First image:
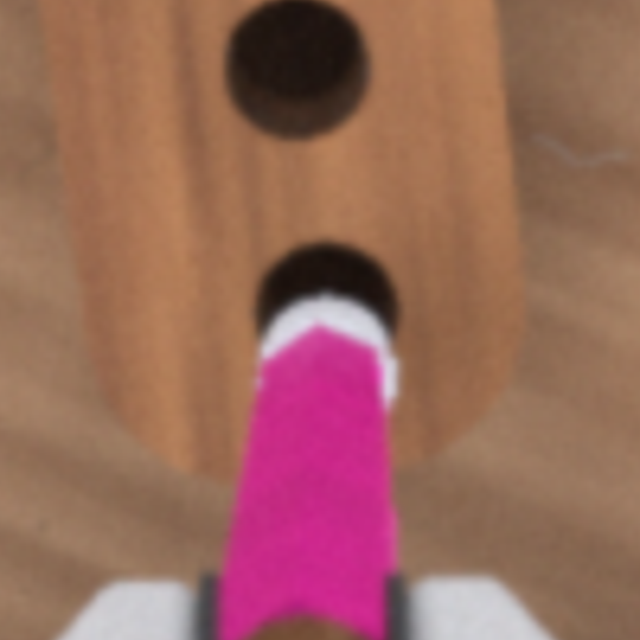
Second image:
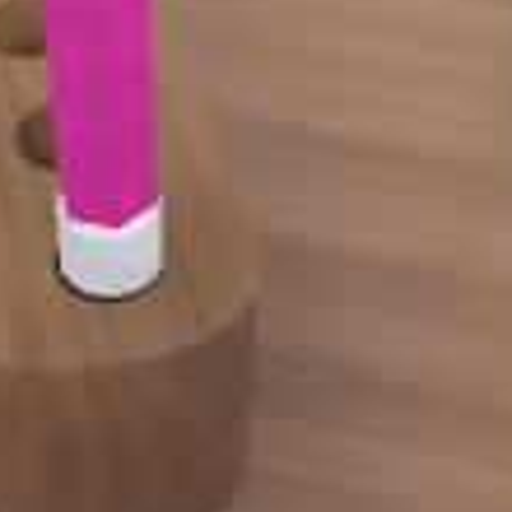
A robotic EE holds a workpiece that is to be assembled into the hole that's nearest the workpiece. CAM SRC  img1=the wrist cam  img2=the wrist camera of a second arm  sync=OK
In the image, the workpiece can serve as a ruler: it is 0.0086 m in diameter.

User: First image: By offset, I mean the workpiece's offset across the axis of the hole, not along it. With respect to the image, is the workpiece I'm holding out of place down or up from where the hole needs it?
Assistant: down
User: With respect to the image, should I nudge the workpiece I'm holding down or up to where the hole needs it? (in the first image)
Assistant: up
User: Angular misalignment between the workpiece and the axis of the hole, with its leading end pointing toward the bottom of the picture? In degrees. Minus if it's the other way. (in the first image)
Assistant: +1
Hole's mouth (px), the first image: [326, 312]
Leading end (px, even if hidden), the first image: [326, 360]
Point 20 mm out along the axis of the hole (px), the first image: [331, 379]
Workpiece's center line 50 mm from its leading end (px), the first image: [313, 572]
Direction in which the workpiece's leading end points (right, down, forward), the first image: [0.03, -0.16, 0.99]
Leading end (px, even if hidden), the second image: [111, 266]
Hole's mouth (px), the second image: [108, 261]
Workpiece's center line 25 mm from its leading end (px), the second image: [98, 42]
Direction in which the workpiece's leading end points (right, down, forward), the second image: [0.11, 0.75, 0.66]
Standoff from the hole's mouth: 2 mm
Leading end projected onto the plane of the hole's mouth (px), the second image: [111, 284]
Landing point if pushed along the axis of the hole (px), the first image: [326, 352]
